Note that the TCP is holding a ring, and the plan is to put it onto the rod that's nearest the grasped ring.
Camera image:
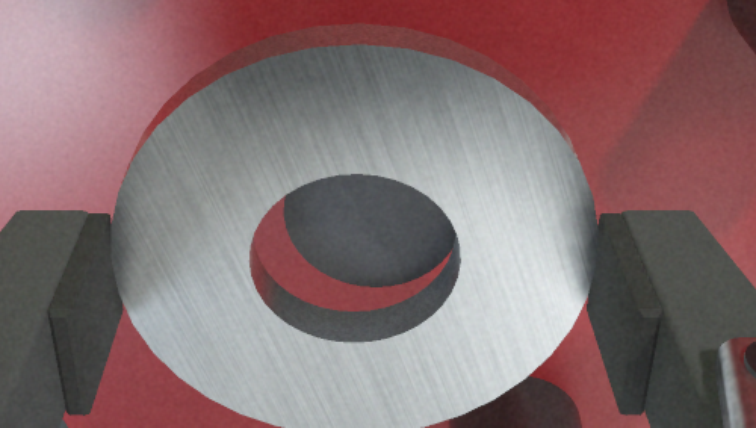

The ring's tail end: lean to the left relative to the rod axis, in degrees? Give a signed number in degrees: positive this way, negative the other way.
-4
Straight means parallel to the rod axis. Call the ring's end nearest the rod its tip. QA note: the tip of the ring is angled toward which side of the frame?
Left
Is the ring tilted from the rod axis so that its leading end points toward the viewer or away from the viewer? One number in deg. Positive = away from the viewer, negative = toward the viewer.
-1
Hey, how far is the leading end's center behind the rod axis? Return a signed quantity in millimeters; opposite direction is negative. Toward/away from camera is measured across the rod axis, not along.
+0.4
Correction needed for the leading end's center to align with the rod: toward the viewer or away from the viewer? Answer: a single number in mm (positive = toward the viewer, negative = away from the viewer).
+0.4
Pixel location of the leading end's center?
(354, 233)
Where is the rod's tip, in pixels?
(372, 215)
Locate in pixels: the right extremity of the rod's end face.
(461, 223)
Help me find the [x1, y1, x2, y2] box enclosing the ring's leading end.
[121, 23, 586, 401]
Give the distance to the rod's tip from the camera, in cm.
9.9 cm
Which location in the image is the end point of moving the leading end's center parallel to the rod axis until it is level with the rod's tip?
(356, 217)
